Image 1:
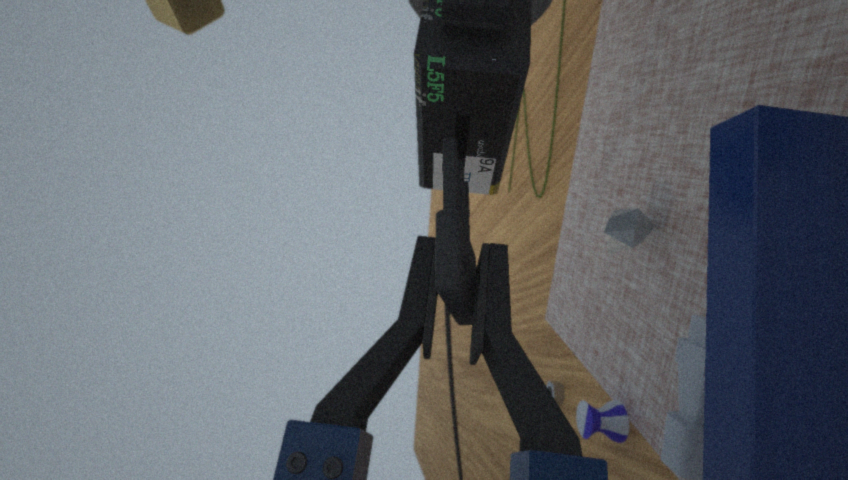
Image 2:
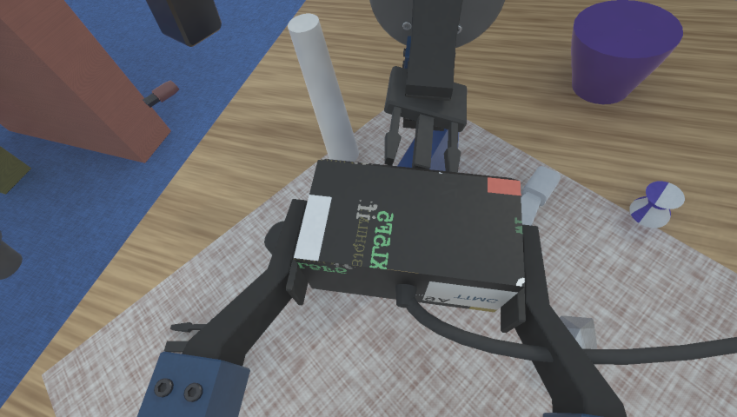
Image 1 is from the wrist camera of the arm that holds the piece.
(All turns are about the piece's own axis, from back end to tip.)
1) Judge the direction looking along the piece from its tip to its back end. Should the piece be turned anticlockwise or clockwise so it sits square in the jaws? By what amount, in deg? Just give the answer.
13.1° anticlockwise
